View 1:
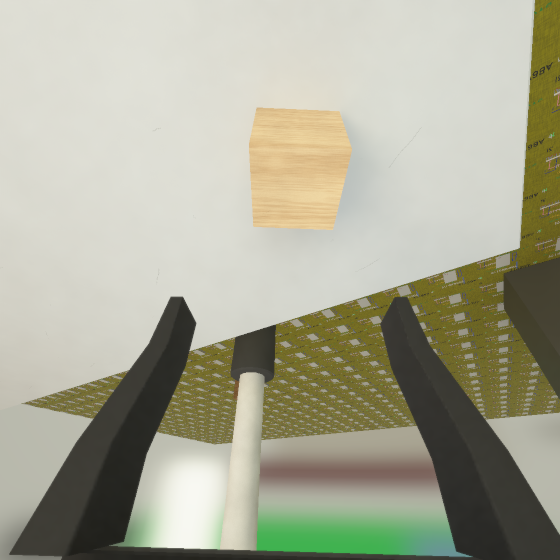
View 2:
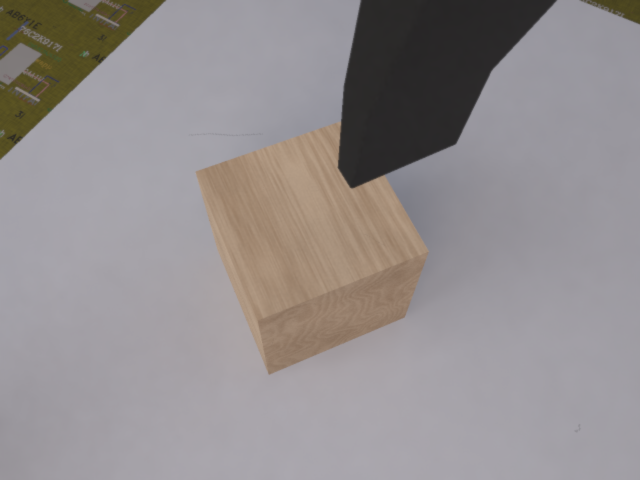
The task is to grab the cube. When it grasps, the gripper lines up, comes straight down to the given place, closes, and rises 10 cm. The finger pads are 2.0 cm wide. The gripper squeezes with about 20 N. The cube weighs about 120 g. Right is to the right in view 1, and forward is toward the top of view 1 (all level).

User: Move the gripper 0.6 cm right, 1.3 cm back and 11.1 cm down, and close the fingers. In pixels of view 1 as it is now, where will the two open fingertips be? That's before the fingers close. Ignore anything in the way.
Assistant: (239, 188) and (351, 187)

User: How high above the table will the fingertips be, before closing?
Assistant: 4.3 cm

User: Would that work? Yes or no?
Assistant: Yes
